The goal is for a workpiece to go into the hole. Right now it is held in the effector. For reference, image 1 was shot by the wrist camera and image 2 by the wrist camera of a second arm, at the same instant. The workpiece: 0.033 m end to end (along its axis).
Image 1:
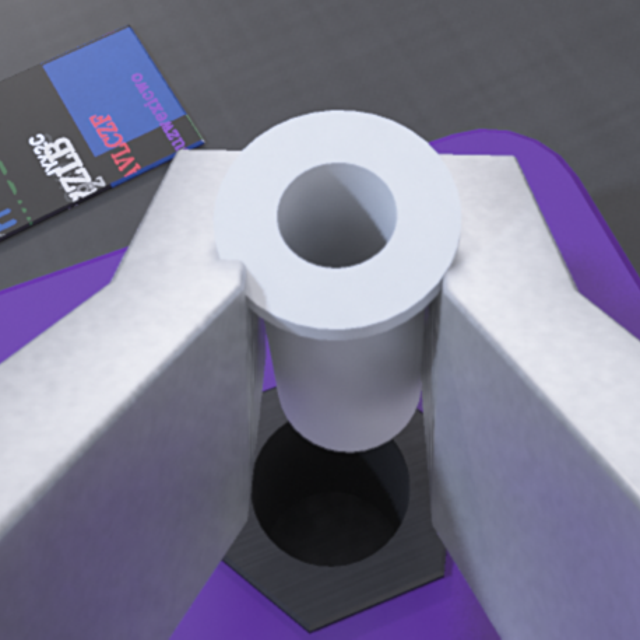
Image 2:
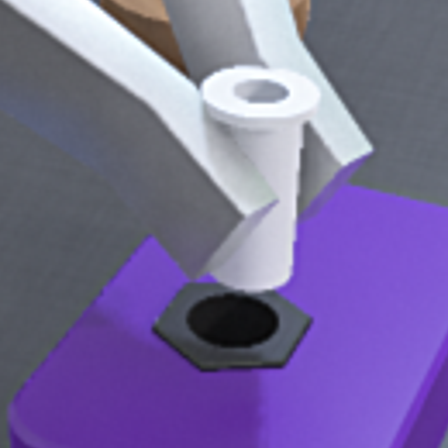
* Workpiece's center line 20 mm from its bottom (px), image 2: [256, 164]

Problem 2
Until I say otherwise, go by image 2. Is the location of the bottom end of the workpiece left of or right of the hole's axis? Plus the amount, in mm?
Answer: 2.5 mm right

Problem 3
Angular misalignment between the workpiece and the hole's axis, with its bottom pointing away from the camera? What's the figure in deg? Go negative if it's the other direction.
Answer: -2
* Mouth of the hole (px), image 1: [330, 485]
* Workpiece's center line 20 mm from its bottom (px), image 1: [342, 290]
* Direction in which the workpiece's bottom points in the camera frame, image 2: [-0.03, 0.85, 0.53]
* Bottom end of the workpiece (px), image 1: [349, 381]

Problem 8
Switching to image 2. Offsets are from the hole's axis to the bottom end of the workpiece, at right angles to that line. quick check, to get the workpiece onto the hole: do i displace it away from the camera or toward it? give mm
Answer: away from the camera, 4.9 mm

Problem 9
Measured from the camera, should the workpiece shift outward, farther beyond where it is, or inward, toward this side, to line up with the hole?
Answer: Outward
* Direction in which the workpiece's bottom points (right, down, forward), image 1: [0.05, 0.56, 0.83]
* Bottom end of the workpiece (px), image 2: [250, 268]
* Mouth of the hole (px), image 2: [232, 320]
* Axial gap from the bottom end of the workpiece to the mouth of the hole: 14.6 mm
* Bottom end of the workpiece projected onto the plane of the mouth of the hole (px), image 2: [246, 337]
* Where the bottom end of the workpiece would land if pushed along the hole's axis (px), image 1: [349, 437]
